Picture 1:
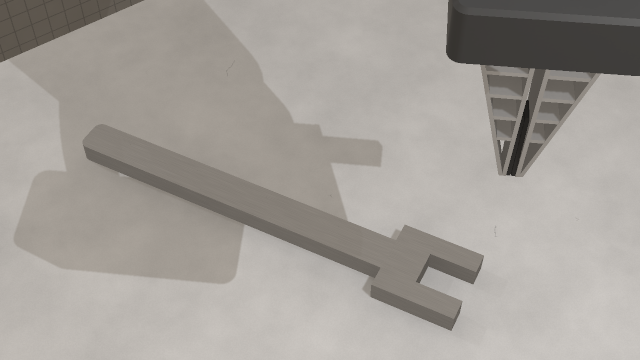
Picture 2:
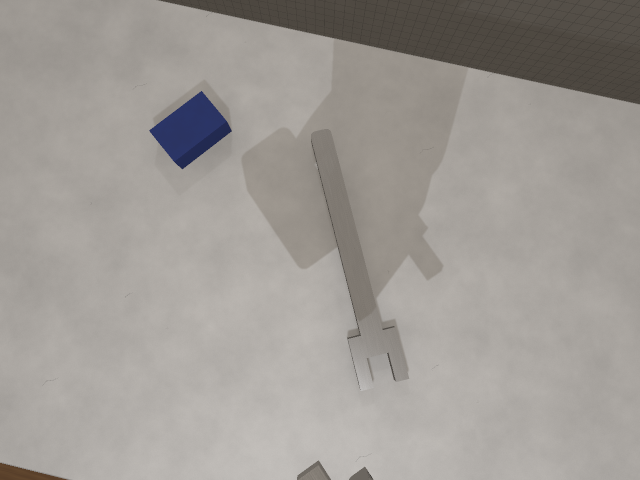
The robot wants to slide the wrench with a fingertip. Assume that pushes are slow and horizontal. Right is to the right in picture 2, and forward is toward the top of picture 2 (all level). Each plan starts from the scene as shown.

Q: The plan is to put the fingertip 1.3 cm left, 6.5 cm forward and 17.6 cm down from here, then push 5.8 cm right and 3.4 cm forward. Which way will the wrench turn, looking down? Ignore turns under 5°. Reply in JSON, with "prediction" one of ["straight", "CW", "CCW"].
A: {"prediction": "CCW"}

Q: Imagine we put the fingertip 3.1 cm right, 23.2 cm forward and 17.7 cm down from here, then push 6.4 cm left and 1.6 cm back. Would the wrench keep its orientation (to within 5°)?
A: No

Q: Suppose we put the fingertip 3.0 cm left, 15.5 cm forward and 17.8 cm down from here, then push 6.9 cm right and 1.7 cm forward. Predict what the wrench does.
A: It slides, and turns clockwise by about 20° (seen from above).
